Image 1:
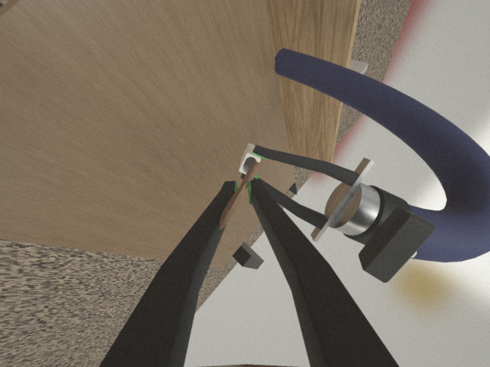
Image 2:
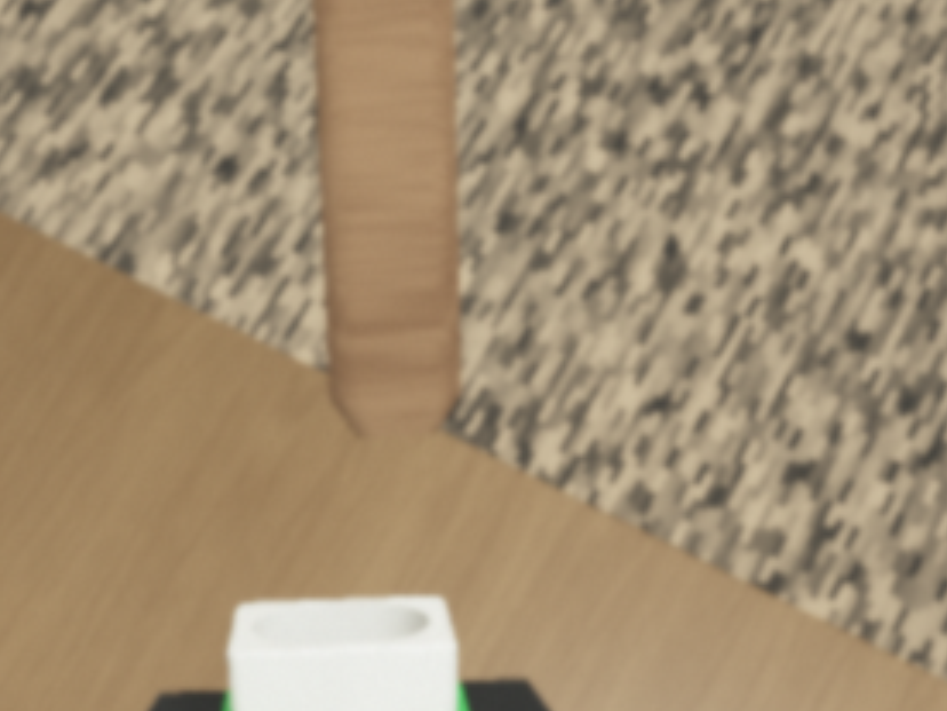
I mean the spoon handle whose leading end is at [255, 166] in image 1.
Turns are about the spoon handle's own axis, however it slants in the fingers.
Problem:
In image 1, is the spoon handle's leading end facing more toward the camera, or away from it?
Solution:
Away
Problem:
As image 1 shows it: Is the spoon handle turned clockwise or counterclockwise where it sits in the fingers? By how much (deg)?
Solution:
Clockwise, 30°
